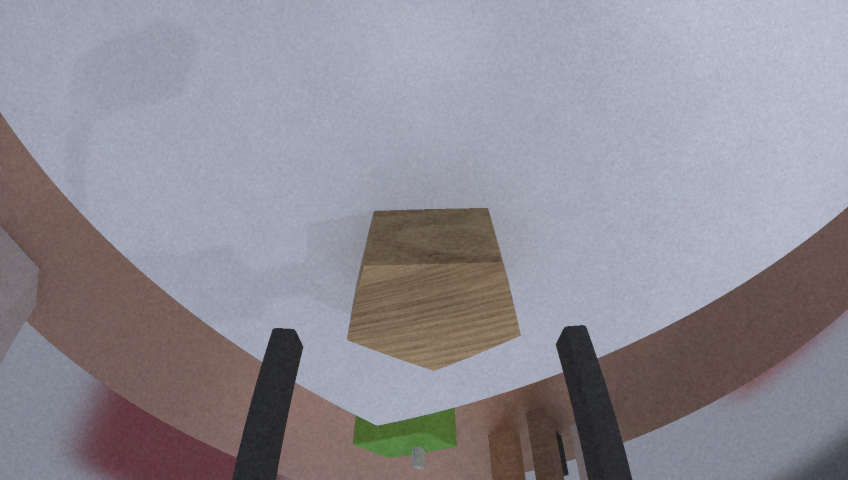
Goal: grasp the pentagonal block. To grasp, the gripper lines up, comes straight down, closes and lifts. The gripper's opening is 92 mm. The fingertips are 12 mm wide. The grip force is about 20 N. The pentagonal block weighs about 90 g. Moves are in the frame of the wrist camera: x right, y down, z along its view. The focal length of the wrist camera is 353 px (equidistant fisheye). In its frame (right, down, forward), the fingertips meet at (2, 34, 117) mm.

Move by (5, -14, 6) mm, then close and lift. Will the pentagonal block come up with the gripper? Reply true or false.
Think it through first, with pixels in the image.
Open fingertips: (316, 296) and (566, 293)
Their height above the table: 44 mm
Way in: clear.
Between the pads: nothing. They close 10 mm short of it.
Answer: false
